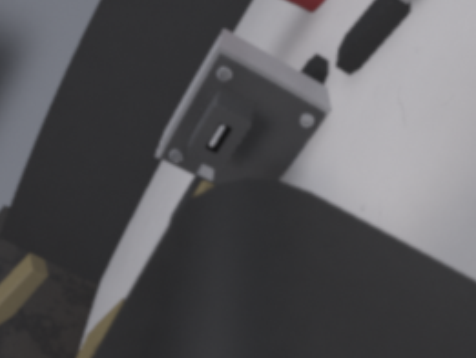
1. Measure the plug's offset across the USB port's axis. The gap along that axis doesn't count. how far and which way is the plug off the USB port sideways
3.0 mm left
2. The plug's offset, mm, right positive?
-3.0 mm
